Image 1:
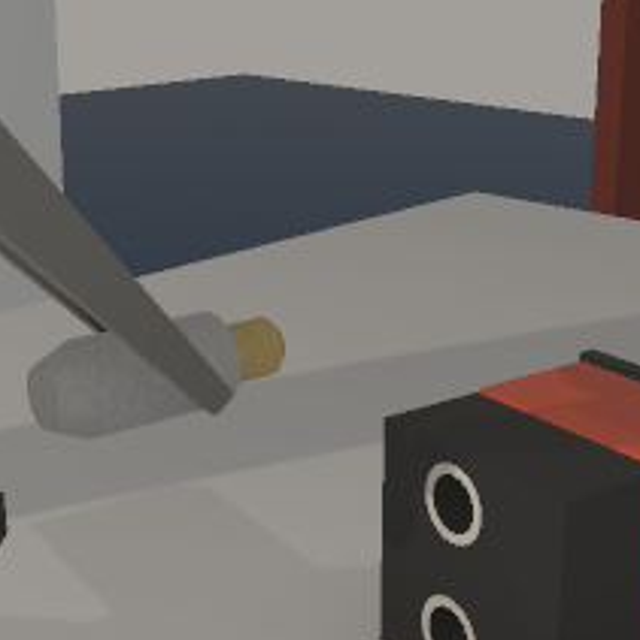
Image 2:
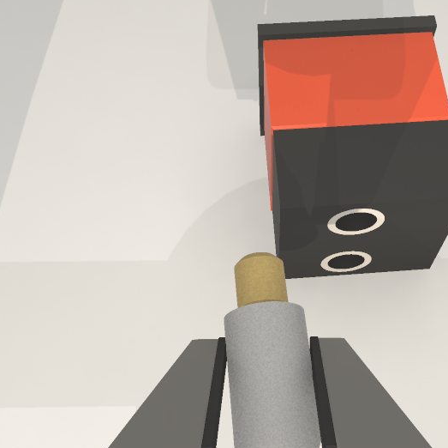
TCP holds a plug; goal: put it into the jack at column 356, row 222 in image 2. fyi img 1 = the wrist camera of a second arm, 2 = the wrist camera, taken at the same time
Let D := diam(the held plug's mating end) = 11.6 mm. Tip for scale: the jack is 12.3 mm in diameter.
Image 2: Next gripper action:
Shift the plug 26.4 mm right and 32.6 mm to the far side. Then slide it straight in.
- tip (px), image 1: (272, 344)
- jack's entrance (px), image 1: (452, 504)
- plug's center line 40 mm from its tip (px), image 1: (89, 387)
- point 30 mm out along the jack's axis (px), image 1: (329, 545)
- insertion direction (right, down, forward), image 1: [0.77, -0.14, 0.63]
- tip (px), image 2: (258, 259)
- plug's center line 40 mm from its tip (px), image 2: (277, 434)
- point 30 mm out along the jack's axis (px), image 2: (370, 320)
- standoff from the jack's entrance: 22.6 mm
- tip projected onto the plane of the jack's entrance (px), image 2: (252, 176)
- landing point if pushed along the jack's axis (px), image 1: (363, 324)
